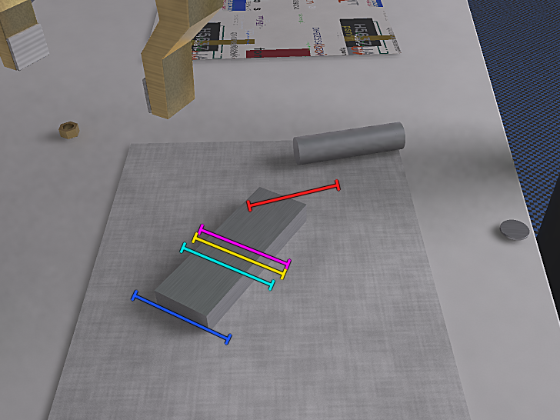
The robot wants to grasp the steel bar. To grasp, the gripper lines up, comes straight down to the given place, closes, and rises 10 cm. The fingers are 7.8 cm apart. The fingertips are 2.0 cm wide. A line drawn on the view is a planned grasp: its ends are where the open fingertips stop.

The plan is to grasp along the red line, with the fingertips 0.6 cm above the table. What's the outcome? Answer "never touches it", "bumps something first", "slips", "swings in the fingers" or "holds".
bumps something first
